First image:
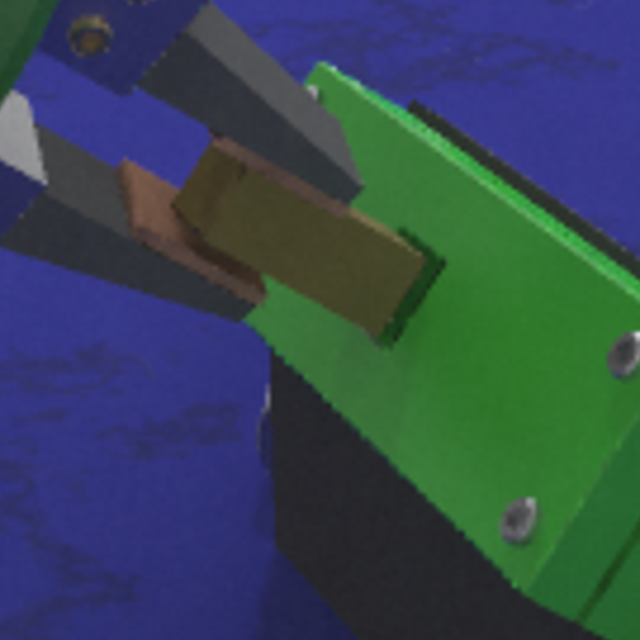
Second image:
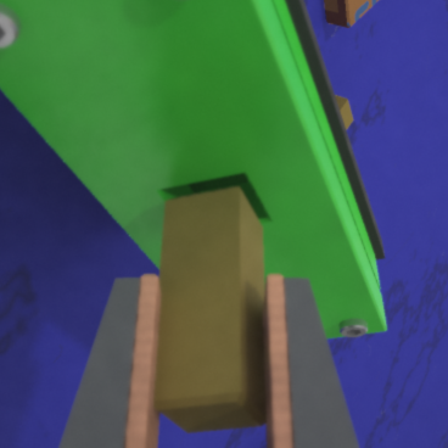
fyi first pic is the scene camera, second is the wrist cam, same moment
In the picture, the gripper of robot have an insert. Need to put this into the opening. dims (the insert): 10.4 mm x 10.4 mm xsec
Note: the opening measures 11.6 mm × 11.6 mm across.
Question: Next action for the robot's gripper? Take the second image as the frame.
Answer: It's lined up and straight, so slide it straight in.

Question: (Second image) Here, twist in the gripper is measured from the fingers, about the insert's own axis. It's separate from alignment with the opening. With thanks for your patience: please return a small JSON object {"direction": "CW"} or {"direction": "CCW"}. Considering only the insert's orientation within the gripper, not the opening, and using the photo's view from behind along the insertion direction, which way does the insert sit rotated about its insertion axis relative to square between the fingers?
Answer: {"direction": "CCW"}

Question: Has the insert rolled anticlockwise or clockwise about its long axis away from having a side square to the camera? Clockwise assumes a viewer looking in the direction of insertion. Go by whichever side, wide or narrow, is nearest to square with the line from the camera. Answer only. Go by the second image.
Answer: Anticlockwise
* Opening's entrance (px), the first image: [394, 288]
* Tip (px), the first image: [388, 284]
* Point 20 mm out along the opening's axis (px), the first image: [260, 212]
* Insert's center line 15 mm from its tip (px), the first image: [287, 228]
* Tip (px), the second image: [215, 209]
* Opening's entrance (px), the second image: [216, 206]
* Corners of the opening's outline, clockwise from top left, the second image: [160, 191], [243, 174], [268, 220], [192, 233]
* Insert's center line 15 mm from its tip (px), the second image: [213, 315]
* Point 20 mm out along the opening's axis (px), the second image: [213, 350]
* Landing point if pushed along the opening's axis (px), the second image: [215, 205]
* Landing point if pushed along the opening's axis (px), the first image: [393, 287]

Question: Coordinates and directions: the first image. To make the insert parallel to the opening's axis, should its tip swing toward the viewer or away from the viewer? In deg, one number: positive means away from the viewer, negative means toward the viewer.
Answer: 0

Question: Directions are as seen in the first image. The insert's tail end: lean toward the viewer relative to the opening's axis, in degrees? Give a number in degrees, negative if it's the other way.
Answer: 0

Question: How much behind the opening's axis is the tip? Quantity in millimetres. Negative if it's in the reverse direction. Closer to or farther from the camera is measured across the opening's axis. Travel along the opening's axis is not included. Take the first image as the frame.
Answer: +0.3

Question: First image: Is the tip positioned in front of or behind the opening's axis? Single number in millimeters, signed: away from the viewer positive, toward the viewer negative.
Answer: +0.3
